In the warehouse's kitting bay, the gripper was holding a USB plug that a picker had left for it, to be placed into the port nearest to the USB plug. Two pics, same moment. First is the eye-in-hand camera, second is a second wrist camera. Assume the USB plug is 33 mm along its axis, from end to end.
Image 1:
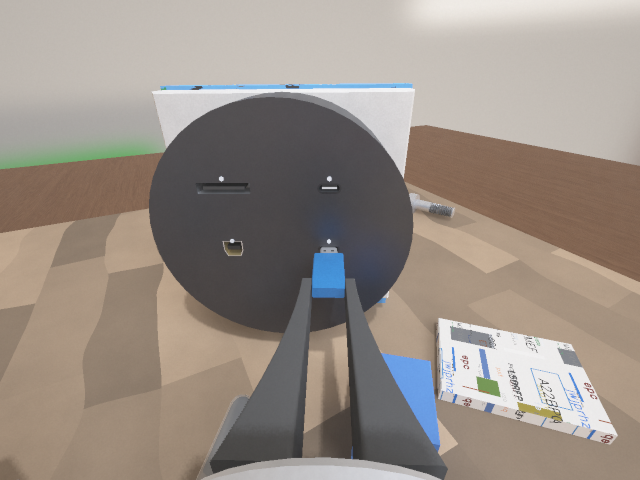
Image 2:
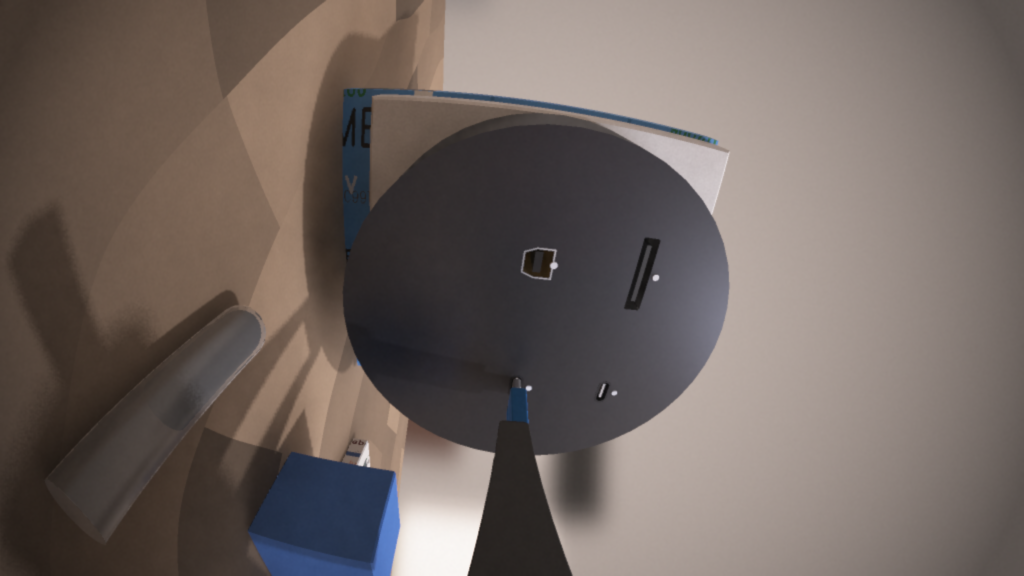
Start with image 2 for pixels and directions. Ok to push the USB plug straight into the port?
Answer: Yes. It's lined up and straight, so push it straight in.
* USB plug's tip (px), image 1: (328, 249)
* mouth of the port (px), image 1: (328, 249)
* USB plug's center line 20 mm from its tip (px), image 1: (328, 273)
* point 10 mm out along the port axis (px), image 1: (328, 260)
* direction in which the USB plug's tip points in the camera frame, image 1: [0.03, -0.49, 0.87]
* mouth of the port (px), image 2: (515, 386)
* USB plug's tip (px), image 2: (515, 386)
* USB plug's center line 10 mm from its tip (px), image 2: (516, 407)
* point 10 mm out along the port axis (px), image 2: (516, 407)
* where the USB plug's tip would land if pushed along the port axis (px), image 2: (515, 386)
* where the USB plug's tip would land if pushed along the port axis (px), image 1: (328, 249)
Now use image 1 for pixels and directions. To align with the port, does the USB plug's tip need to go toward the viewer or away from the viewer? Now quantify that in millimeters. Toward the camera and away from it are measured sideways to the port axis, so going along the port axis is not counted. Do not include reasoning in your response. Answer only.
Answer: toward, 0.1 mm
